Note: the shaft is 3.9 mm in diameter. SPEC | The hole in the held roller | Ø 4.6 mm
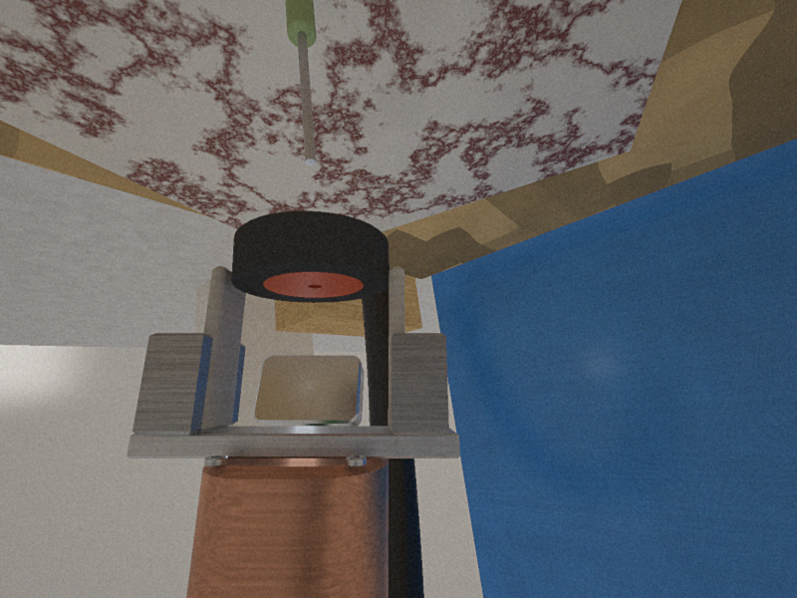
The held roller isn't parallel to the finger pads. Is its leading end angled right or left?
left
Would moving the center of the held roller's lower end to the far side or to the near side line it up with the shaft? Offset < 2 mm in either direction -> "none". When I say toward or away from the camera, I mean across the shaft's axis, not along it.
far side
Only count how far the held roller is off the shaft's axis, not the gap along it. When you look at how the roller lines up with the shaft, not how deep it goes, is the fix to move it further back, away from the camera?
Yes
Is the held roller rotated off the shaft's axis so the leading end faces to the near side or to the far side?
near side
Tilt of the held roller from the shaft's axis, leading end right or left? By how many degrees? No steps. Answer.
right, 4°
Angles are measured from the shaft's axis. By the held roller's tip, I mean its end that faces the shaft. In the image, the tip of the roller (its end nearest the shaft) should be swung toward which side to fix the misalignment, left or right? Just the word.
left
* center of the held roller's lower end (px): (315, 244)
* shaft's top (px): (310, 162)
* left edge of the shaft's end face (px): (305, 162)
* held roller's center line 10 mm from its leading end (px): (315, 272)
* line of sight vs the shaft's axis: 52°
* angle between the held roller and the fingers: 3°
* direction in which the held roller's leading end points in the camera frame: [-0.05, -0.97, 0.22]
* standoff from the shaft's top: 34 mm
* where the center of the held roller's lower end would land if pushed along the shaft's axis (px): (309, 157)
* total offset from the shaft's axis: 3 mm
